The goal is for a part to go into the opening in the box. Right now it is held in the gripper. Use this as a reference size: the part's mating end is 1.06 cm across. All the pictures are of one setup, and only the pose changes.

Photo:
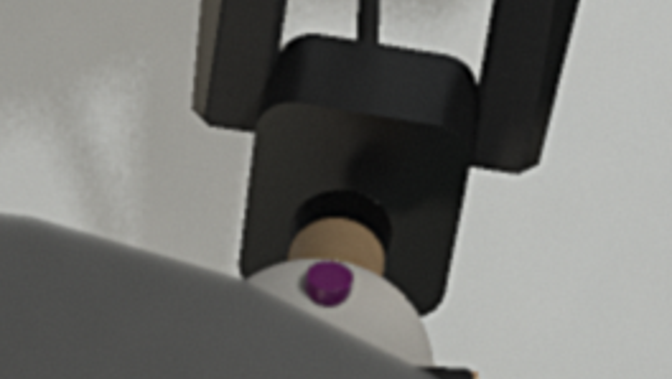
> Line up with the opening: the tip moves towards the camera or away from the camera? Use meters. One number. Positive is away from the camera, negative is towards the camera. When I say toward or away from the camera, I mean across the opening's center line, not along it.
0.0038
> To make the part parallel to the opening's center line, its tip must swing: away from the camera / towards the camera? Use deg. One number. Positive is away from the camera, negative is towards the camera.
-2
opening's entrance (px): (342, 233)
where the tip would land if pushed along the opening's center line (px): (347, 207)

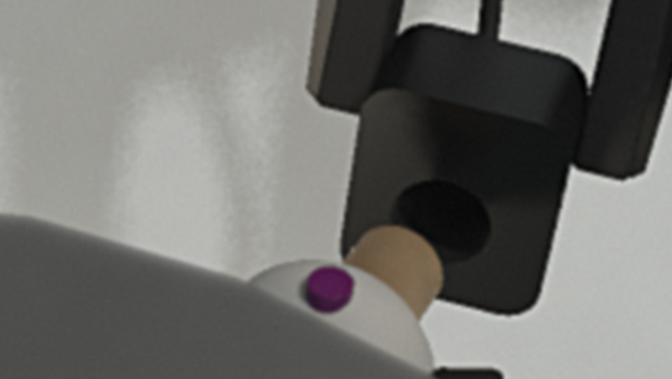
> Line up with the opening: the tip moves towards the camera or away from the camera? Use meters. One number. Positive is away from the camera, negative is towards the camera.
0.0022
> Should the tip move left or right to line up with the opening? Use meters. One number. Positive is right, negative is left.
0.0028
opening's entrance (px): (441, 223)
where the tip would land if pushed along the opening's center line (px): (424, 201)

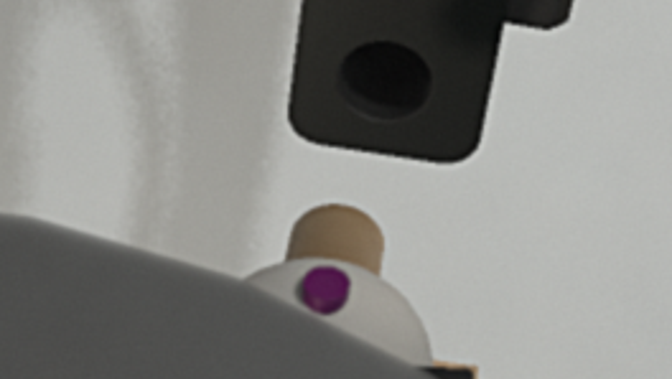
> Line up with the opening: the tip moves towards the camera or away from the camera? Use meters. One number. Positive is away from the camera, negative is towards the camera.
-0.0028
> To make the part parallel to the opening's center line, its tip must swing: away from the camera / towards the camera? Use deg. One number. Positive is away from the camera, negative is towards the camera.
2
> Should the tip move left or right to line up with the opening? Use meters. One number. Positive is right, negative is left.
0.0021
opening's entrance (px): (385, 82)
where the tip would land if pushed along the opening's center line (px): (365, 97)
